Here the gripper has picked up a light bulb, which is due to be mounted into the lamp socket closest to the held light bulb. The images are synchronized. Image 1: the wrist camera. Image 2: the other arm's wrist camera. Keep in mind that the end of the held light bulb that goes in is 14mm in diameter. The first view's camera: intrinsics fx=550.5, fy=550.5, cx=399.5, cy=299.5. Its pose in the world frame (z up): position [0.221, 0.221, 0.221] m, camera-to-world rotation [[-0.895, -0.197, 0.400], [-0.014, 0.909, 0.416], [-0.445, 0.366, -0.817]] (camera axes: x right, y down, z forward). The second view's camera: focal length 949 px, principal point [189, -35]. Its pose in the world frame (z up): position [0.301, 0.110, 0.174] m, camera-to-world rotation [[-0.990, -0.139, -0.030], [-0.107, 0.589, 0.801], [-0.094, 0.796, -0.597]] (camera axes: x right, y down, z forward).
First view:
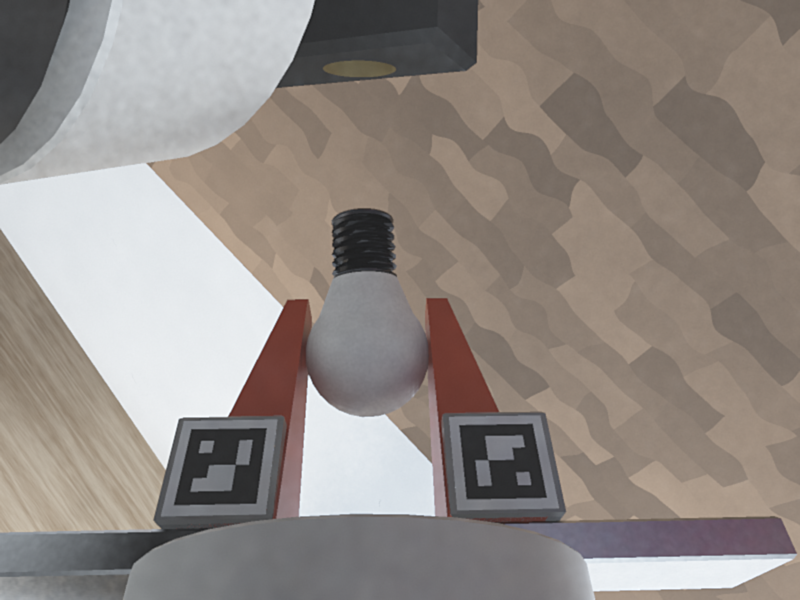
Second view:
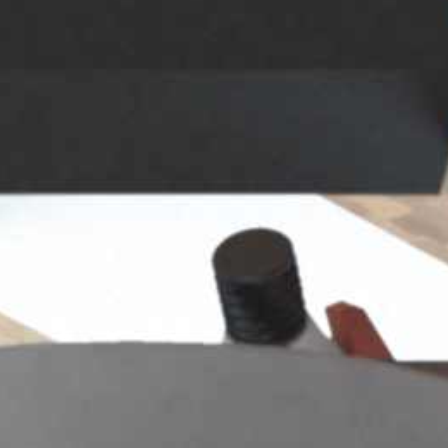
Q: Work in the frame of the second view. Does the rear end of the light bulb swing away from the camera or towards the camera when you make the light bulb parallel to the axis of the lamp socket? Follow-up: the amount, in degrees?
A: 21 degrees away

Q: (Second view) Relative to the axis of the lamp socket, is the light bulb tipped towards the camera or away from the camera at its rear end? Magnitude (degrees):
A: 21 degrees towards

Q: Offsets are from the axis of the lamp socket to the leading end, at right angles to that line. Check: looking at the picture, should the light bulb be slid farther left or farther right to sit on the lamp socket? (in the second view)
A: Farther left

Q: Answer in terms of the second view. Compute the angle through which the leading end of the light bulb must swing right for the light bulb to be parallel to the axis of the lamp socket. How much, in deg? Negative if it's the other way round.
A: 14

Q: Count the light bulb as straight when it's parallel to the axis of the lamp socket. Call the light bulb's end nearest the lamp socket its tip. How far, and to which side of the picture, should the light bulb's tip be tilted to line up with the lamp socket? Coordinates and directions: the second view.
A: 14° to the right

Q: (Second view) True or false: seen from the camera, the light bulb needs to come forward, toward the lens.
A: False
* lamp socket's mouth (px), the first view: [359, 69]
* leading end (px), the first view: [362, 219]
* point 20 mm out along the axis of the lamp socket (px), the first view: [361, 165]
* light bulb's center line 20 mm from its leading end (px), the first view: [366, 308]
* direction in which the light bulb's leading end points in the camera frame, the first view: [-0.05, -0.97, 0.24]
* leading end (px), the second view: [251, 251]
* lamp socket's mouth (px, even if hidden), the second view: [251, 107]
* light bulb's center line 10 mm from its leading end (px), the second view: [262, 302]
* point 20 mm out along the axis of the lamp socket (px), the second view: [245, 194]
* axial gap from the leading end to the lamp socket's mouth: 32 mm
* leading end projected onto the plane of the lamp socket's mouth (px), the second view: [261, 122]
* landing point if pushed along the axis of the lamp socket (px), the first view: [360, 66]

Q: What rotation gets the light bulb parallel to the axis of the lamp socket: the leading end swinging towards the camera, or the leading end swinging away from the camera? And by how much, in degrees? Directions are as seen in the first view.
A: 24 degrees towards

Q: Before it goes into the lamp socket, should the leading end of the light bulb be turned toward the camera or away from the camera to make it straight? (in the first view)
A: toward
